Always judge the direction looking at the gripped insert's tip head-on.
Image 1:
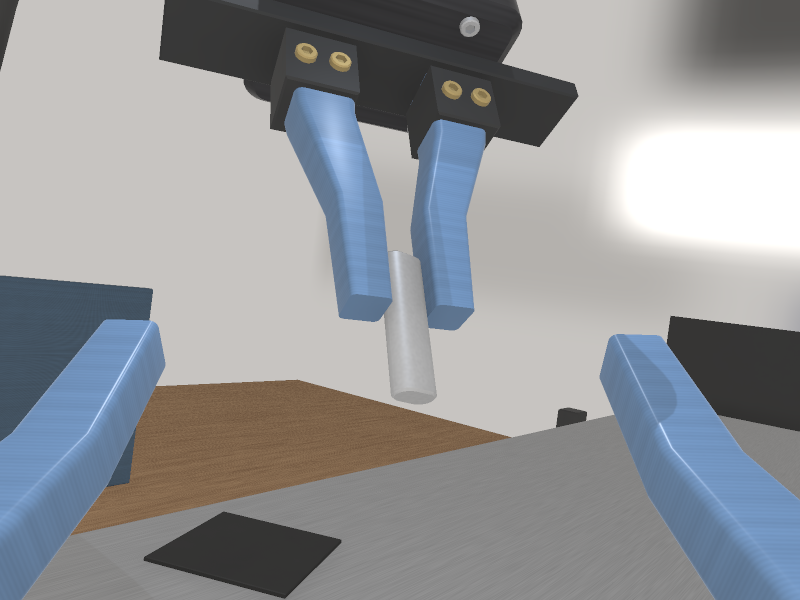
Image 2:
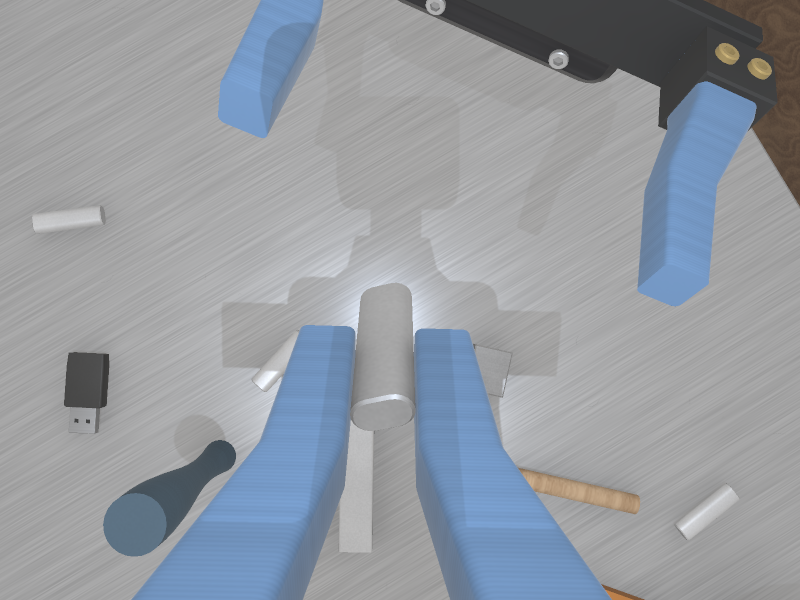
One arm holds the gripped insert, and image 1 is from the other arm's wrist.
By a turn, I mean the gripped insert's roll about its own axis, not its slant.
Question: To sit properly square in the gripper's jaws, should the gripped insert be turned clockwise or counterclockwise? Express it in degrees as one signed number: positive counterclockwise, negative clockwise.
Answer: 16.7
